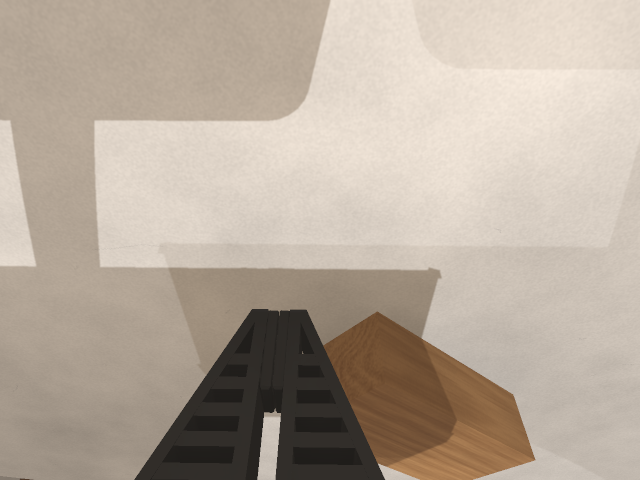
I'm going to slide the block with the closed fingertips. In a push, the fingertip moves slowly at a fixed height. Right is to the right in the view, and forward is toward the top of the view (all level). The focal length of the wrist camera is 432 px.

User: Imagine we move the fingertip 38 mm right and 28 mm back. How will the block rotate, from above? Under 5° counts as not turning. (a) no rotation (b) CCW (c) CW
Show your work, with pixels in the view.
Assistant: The push goes from [280, 323] to [421, 384].
In the view, it goes mostly right.
The center of mass is at [414, 410]. Projected to the push's height, it's at [417, 432].
The push's line passes above the center of mass.
Pushing right, above the center of mass, turns it clockwise.
Answer: c

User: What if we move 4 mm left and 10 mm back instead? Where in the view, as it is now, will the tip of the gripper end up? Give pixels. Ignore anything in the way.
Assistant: [267, 347]

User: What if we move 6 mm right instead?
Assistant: [303, 323]

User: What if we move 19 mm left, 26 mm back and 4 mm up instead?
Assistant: [214, 390]

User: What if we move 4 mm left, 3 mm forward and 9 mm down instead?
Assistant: [266, 288]

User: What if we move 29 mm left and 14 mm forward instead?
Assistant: [142, 283]

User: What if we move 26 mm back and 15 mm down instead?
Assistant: [289, 334]

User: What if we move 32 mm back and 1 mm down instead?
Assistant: [287, 387]
